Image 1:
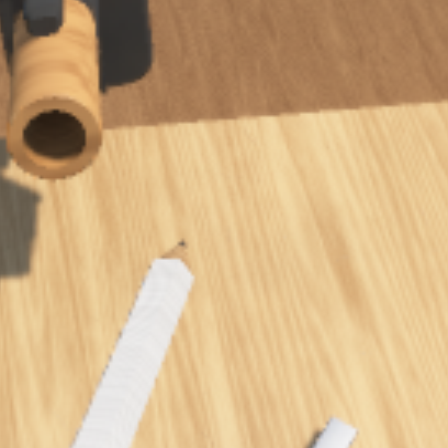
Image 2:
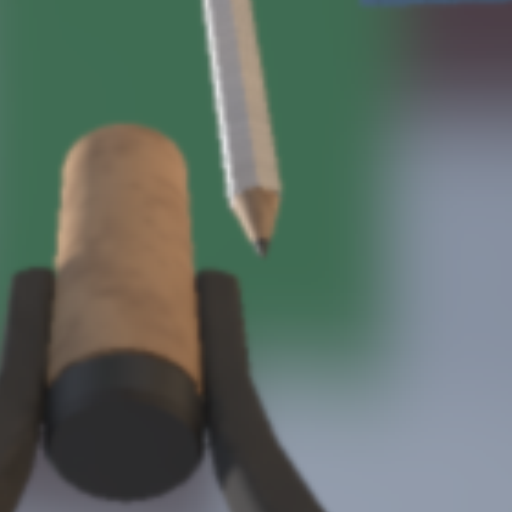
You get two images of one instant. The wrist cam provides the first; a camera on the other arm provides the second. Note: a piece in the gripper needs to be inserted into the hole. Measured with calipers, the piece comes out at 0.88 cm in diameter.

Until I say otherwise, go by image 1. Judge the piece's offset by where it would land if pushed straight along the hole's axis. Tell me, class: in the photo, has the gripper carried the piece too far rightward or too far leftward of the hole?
It has carried it too far rightward.
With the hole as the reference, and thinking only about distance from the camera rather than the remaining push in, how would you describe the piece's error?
Further from the camera than the target
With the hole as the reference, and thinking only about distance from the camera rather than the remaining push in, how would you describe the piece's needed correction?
Closer to the camera
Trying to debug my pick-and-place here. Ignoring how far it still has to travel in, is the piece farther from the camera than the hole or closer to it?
Farther
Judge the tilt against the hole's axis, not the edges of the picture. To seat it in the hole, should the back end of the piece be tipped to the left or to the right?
right
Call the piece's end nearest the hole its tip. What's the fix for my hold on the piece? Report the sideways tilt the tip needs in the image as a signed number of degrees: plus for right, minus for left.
-18°
